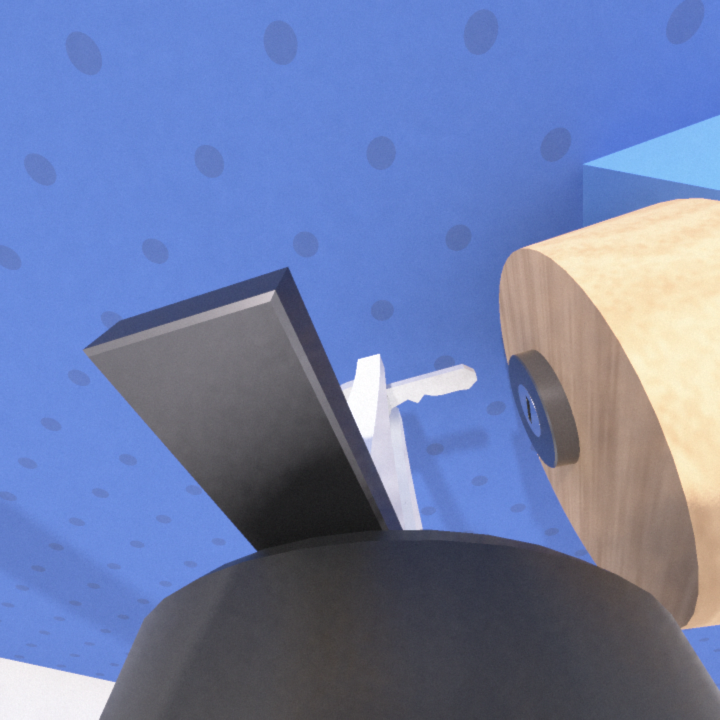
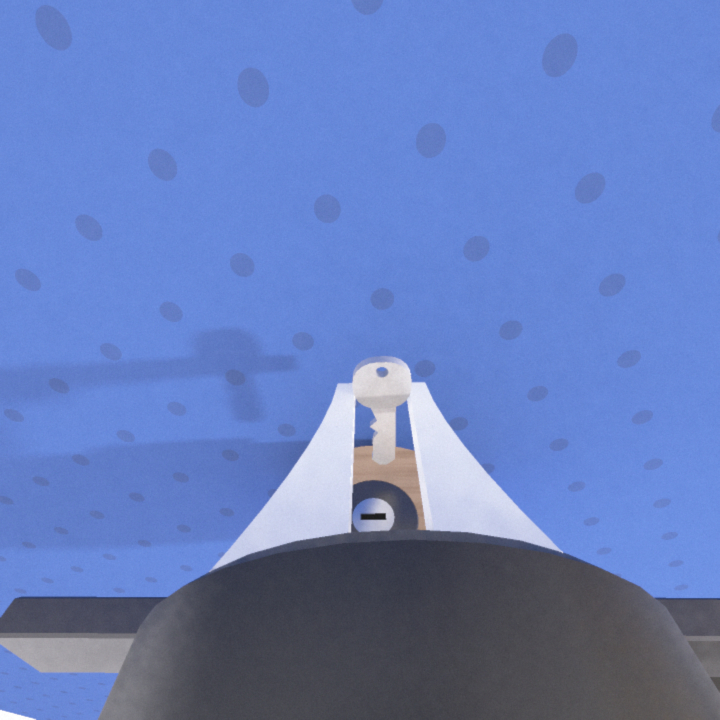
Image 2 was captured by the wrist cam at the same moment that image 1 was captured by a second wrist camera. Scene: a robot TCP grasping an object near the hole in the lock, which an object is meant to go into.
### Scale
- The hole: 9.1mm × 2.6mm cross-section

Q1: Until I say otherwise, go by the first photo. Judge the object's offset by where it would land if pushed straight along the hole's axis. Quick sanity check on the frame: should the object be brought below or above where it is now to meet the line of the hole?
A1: Below
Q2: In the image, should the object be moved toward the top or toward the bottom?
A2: Bottom
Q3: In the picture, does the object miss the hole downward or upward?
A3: It misses upward in the picture.
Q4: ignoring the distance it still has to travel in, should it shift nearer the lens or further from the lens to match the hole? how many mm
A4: nearer the lens, 9 mm
